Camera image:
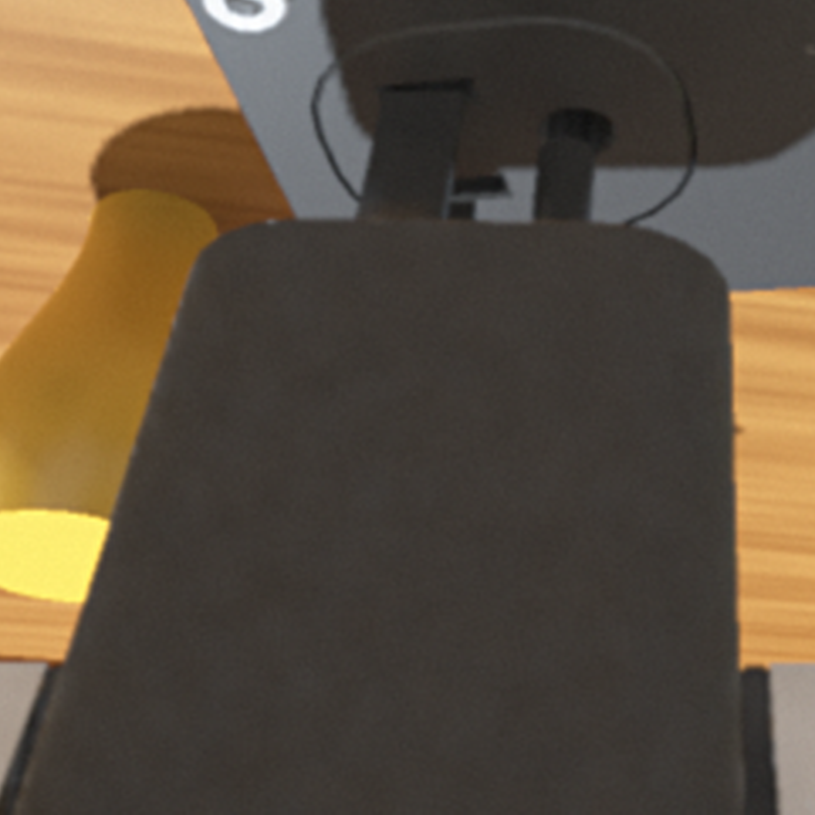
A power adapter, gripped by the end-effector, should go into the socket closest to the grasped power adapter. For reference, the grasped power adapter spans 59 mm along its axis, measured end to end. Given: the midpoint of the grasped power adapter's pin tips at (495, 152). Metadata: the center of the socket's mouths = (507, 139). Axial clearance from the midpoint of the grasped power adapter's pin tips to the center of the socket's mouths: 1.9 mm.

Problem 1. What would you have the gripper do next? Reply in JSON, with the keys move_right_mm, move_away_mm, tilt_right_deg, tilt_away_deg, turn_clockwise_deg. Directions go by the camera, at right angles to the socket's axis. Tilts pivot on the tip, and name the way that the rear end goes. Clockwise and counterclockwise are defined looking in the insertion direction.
{"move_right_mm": 0.9, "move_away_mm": 0.6, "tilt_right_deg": 2, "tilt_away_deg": 6, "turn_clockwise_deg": -7}
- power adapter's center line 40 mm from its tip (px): (430, 622)
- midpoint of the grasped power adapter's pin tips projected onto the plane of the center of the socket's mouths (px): (496, 133)
